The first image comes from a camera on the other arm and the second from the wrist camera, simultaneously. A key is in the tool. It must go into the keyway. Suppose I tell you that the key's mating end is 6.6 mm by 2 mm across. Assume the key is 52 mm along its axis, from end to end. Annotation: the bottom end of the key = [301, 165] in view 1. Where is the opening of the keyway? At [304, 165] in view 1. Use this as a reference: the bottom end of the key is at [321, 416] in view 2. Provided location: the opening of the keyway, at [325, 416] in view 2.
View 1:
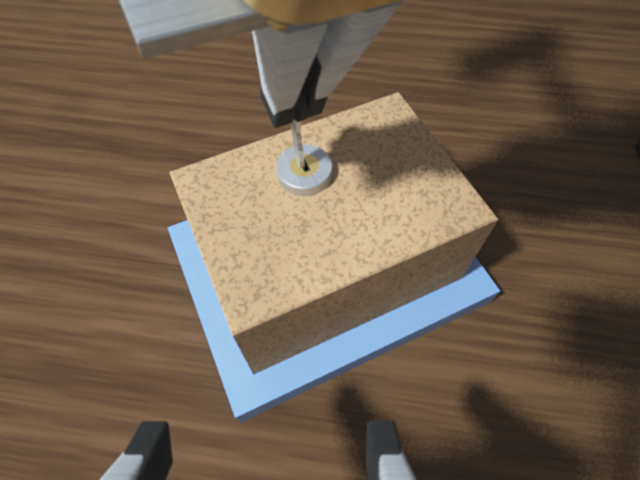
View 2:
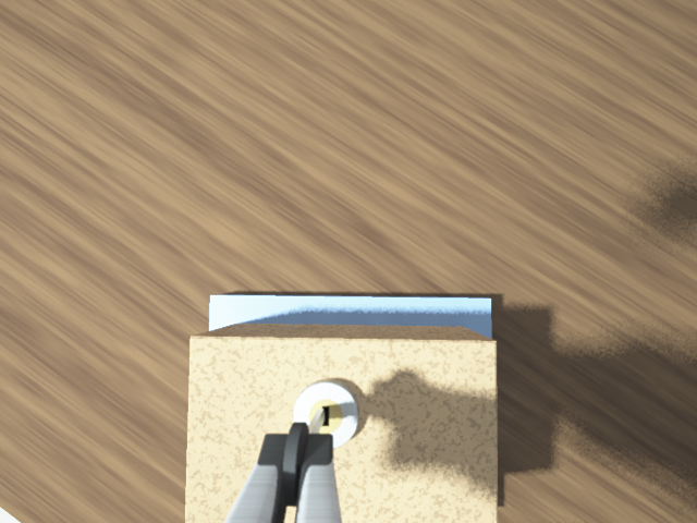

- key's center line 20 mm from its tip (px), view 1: [297, 134]
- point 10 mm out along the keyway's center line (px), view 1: [303, 149]
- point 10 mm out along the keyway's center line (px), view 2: [322, 424]
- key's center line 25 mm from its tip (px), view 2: [309, 440]
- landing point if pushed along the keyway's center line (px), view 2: [321, 416]
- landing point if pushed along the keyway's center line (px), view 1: [301, 166]
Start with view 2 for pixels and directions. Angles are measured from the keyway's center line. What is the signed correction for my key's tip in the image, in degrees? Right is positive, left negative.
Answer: -3°
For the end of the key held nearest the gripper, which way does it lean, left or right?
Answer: left
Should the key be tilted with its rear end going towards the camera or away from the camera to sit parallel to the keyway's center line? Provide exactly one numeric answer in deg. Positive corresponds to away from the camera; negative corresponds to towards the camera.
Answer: -1
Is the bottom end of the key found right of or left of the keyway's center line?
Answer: left
